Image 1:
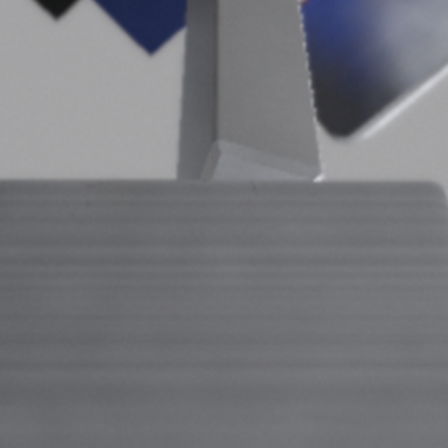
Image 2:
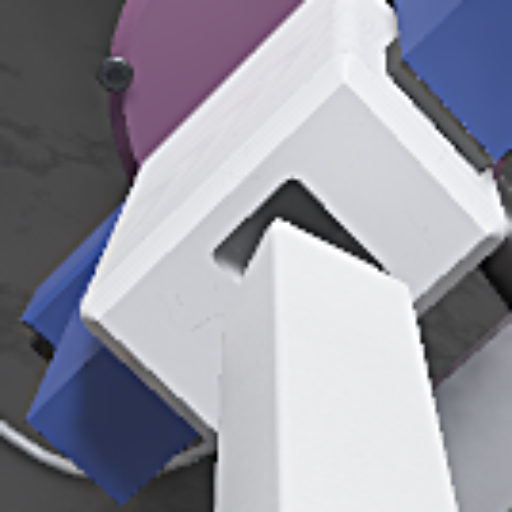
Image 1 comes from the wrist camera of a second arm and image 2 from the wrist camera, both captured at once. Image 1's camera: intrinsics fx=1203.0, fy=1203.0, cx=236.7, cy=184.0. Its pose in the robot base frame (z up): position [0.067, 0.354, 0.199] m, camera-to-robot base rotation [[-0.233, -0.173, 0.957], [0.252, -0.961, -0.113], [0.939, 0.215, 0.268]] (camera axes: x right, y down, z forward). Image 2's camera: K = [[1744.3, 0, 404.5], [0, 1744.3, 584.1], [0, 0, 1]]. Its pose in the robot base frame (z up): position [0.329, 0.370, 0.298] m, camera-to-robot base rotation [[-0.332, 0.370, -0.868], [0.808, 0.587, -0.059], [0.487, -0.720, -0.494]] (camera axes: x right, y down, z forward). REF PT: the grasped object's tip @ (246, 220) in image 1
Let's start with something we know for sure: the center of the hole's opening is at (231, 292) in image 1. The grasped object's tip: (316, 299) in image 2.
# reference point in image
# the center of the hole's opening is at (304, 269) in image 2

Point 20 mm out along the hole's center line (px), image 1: (229, 186)
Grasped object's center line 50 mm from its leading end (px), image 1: (239, 14)
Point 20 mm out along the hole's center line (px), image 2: (298, 334)
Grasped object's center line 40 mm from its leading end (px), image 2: (332, 488)
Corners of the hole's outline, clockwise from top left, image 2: (207, 255), (292, 173), (399, 283), (314, 360)
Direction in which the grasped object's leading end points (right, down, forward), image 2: [-0.07, -0.50, 0.86]
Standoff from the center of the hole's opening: 12 mm
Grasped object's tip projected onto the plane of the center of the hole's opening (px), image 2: (318, 262)
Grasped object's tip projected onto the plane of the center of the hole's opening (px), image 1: (249, 287)
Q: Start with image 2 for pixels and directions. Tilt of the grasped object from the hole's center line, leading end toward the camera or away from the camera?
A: Toward
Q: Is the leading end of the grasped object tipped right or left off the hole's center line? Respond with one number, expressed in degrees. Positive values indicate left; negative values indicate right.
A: 3
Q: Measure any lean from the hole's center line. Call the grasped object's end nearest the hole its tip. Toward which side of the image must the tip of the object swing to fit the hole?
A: Right
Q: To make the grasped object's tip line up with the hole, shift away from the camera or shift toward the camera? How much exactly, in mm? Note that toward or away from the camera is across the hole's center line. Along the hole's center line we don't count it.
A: Away, 1 mm
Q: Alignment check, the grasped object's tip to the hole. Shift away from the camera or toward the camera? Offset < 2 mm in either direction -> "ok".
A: ok
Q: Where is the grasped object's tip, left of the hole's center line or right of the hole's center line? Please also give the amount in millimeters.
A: Right, 1 mm
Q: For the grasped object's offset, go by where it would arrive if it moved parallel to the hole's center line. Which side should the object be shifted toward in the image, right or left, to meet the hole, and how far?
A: Left, 1 mm
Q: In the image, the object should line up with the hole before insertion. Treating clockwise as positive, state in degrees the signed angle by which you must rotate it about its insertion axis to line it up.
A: +18°
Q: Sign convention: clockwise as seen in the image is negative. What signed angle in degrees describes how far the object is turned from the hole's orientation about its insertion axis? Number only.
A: 18
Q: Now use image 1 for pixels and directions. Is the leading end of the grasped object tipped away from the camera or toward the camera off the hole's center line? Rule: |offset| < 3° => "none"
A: Away
